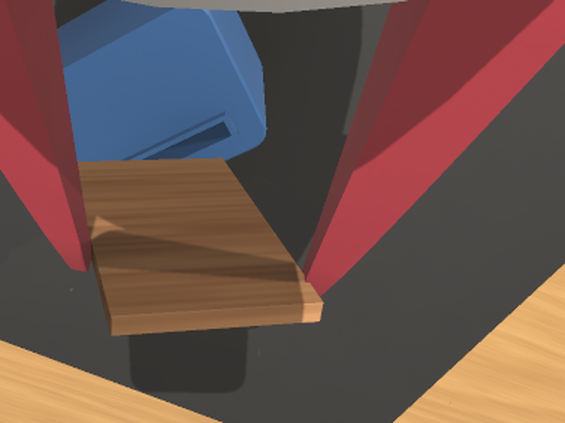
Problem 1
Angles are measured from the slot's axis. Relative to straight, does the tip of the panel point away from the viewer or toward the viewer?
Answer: away
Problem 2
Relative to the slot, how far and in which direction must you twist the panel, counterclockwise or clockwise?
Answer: Twist it 32° counterclockwise.
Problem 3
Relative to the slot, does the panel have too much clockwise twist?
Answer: Yes.
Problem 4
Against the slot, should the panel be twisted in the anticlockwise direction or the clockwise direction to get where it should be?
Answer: anticlockwise
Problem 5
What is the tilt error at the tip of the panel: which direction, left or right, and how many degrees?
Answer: Left, 13°
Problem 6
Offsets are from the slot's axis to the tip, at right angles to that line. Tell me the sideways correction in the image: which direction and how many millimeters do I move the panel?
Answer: Right, 3 mm
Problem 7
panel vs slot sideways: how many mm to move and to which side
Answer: 3 mm, right
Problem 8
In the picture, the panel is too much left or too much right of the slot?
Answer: Too much left
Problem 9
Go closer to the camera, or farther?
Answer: Farther.
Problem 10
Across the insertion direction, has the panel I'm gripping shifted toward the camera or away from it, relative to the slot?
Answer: It has shifted toward the camera.
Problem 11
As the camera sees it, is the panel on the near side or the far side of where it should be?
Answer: the near side
